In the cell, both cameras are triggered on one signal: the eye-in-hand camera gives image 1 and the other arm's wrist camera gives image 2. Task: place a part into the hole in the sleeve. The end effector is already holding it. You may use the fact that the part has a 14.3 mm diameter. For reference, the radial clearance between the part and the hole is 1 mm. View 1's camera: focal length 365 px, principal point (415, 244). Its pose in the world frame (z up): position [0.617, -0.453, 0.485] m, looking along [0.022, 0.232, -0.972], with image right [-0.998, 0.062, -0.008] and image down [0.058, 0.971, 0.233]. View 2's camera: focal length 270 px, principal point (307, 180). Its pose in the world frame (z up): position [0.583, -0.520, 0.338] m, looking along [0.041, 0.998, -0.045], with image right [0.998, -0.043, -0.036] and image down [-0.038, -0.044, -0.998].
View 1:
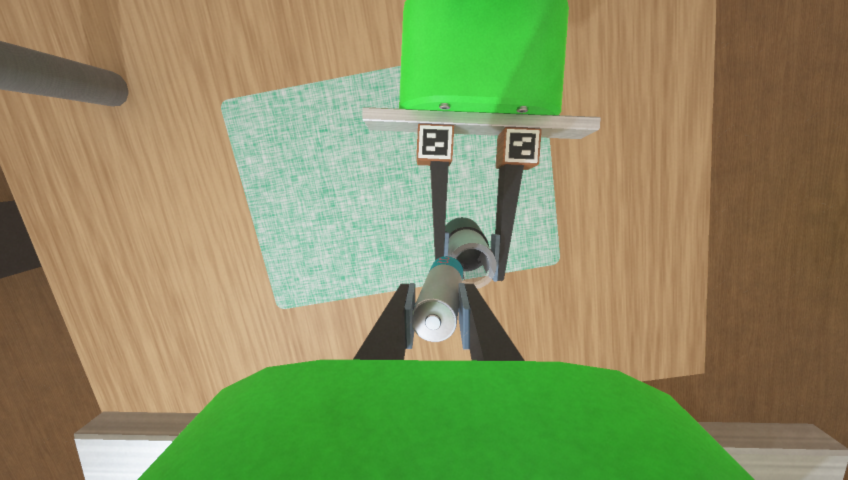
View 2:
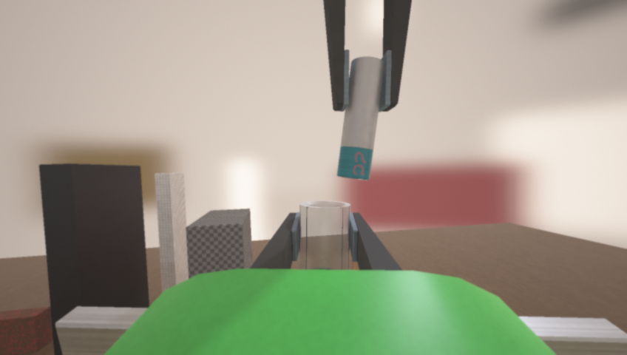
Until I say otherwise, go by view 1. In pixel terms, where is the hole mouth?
(472, 266)

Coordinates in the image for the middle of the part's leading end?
(446, 271)

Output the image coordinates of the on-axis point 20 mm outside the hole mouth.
(476, 280)

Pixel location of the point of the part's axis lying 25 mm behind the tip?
(441, 292)

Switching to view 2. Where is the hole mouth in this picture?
(324, 204)

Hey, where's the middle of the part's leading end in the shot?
(352, 178)

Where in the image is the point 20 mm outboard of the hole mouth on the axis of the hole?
(325, 158)

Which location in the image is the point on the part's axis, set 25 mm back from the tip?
(360, 121)

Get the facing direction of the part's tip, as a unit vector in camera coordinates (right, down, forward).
[-0.12, 0.99, 0.05]

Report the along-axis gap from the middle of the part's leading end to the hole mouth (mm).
11.6

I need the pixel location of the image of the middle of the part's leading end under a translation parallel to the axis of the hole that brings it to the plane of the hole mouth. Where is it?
(352, 204)

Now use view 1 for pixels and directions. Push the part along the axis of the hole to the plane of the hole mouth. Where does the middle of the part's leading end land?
(446, 264)

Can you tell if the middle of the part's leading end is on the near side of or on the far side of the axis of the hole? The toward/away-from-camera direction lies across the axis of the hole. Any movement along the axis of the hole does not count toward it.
near side

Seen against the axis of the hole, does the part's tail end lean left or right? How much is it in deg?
6 degrees left

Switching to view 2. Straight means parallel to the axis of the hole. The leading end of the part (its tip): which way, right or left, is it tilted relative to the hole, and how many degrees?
Left, 6°

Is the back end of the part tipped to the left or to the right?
right
